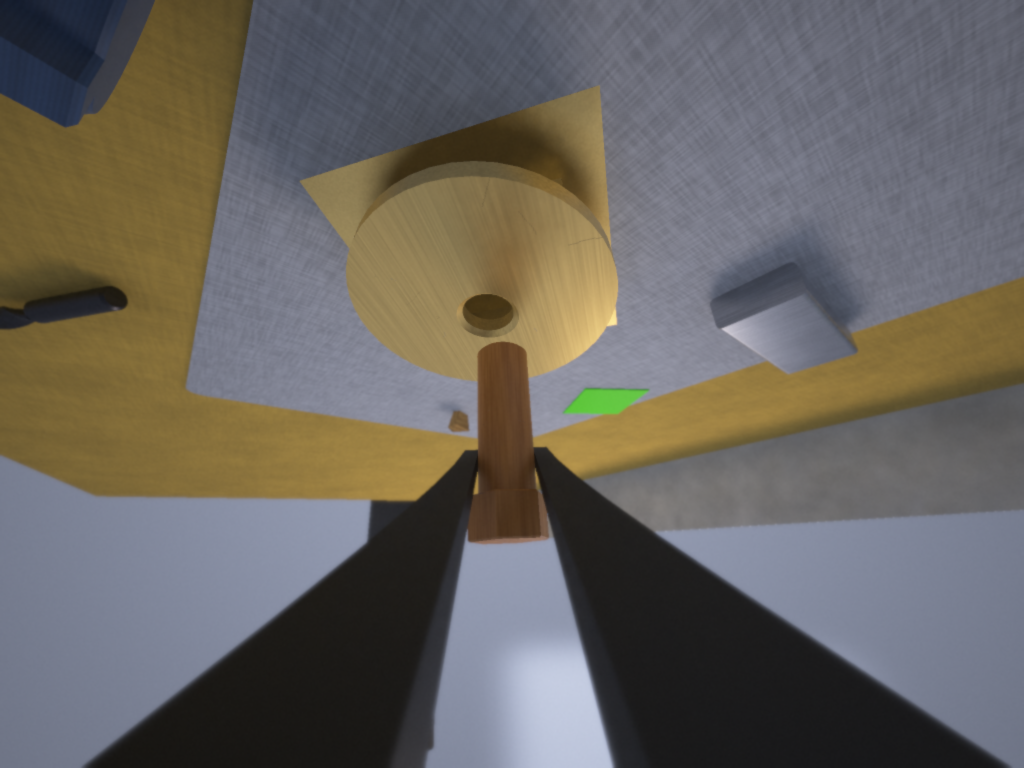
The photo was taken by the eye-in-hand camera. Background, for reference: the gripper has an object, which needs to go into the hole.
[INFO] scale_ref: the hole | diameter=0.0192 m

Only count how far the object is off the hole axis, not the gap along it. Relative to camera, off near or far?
Far
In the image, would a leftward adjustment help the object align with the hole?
Yes
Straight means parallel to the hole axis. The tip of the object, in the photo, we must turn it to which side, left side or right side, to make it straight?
right
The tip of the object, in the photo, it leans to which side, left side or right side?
left
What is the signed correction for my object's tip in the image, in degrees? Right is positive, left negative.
3.4°
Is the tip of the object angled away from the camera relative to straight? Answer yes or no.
no
